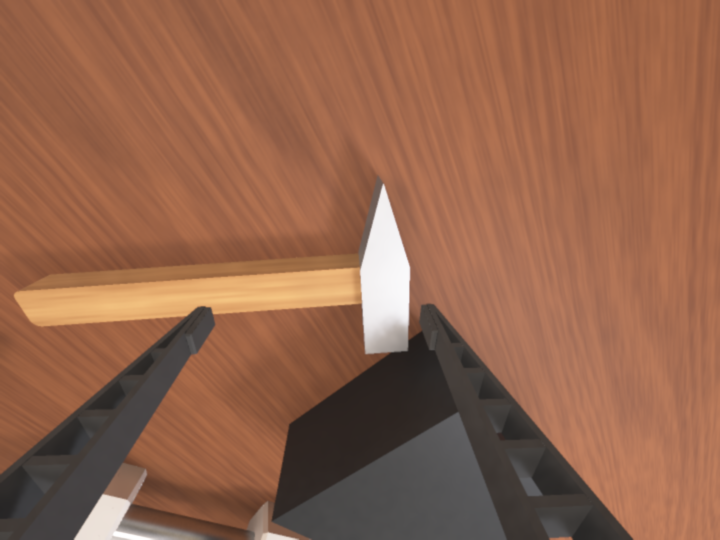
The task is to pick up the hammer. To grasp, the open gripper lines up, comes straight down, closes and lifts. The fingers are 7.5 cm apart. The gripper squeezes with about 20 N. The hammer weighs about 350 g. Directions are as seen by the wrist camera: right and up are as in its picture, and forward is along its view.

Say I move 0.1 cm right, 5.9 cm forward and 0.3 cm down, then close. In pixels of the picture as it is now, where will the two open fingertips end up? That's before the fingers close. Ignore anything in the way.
(268, 305) and (401, 303)

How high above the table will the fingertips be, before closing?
0.8 cm

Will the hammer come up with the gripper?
No.
